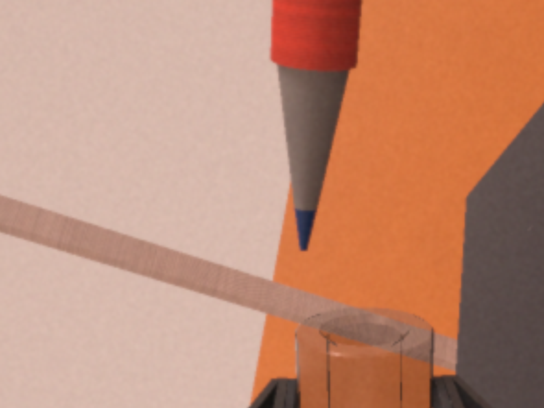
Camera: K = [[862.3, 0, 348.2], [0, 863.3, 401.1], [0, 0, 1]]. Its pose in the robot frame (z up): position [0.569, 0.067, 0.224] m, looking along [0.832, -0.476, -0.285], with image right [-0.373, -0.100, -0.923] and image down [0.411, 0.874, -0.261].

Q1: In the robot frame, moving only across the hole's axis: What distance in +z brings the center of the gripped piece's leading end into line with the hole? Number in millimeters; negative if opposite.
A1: -9.8
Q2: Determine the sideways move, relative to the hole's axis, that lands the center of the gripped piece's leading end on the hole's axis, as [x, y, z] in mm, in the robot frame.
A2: [0.9, -7.2, -9.8]
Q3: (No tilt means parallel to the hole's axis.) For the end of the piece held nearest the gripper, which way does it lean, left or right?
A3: right
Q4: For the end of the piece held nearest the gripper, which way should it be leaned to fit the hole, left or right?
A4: left
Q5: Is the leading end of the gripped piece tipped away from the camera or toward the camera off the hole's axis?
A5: away
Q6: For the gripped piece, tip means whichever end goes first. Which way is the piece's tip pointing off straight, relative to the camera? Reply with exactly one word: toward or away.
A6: away
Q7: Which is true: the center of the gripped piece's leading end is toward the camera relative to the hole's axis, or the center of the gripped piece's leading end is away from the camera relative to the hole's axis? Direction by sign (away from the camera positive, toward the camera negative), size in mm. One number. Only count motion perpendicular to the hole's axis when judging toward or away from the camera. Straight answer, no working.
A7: -7.5
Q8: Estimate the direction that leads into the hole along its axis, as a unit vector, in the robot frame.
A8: [0.72, 0.59, -0.37]
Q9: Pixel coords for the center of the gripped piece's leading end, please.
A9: (303, 250)
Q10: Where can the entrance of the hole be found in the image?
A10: (364, 329)
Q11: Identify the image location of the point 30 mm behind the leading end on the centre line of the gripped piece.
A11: (314, 40)
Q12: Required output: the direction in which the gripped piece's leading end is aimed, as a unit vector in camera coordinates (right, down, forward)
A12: [-0.08, 0.86, 0.51]
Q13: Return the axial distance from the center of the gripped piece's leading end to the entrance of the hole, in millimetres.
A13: 15.8 mm
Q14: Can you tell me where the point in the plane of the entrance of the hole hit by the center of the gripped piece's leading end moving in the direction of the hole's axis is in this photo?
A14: (306, 346)
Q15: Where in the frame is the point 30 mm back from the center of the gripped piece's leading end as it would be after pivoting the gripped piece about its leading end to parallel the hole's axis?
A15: (296, 37)
